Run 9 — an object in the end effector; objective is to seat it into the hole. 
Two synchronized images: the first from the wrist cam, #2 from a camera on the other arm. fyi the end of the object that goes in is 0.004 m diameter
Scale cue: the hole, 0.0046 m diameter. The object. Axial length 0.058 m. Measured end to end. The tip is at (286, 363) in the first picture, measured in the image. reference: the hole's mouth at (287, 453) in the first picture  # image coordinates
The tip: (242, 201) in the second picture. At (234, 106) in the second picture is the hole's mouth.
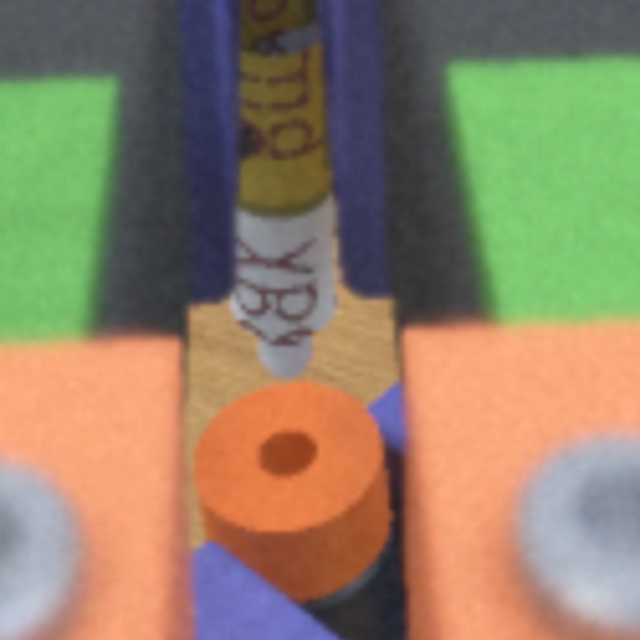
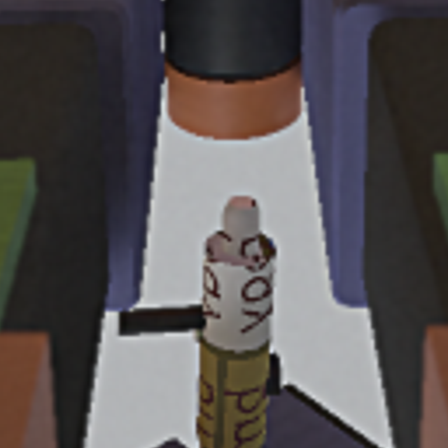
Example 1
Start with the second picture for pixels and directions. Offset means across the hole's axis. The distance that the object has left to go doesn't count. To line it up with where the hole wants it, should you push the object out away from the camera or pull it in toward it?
Push out

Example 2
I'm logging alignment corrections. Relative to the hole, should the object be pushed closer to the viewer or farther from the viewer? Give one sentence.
It should be pushed farther from the viewer.

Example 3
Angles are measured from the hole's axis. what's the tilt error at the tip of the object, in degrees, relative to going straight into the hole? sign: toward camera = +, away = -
-4°

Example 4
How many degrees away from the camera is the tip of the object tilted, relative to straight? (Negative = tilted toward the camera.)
4°

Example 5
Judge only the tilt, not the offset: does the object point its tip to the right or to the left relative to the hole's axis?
right
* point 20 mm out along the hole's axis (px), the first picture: (252, 225)
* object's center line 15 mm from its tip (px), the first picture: (279, 184)
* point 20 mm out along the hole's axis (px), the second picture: (238, 271)
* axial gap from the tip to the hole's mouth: 9.8 mm
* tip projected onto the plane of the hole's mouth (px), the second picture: (240, 117)
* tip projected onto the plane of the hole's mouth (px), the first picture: (303, 474)

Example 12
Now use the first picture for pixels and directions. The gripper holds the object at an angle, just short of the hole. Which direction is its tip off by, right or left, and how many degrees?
Left, 5 degrees

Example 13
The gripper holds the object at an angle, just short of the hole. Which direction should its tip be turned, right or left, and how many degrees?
Right, 5 degrees
